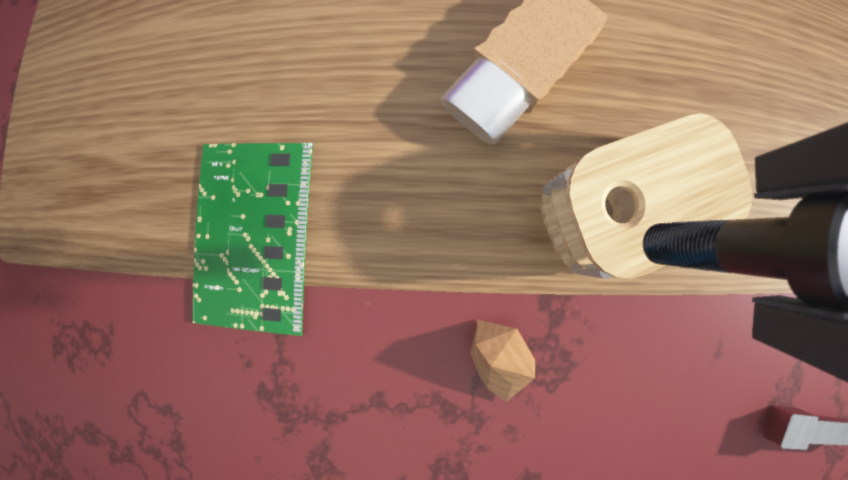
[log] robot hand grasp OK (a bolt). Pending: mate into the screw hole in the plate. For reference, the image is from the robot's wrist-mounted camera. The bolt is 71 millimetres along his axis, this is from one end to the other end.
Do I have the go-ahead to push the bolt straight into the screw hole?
Not yet. Swing the bolt's back end 2° toward the top of the picture and 2° nearer to the camera, pivoting on its leading end. Move the bolt 14 mm toward the top of the picture and 3 mm further from the camera. Then push it straight in.
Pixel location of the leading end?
(659, 243)
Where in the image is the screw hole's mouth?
(624, 204)
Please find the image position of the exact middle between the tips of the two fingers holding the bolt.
(767, 247)
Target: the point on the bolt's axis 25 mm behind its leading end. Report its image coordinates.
(708, 245)
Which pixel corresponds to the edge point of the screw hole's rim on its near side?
(607, 206)
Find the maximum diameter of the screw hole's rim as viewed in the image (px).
38
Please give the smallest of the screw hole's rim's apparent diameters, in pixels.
34
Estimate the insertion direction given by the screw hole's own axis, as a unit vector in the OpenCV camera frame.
[0.05, 0.02, 1.00]
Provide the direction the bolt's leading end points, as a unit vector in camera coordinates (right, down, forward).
[0.01, -0.01, 1.00]
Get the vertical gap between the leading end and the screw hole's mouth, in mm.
29
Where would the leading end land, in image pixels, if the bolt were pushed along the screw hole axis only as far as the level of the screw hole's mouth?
(621, 245)
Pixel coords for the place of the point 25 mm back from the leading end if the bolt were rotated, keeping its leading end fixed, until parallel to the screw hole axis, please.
(704, 241)
